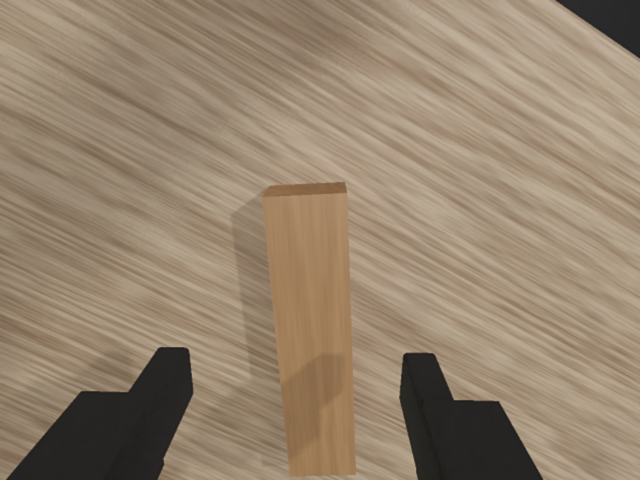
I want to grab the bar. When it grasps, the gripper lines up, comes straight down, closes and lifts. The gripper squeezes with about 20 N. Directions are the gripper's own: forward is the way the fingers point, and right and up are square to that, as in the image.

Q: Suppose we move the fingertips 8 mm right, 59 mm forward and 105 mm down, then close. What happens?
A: It's held firmly, and lifts cleanly.
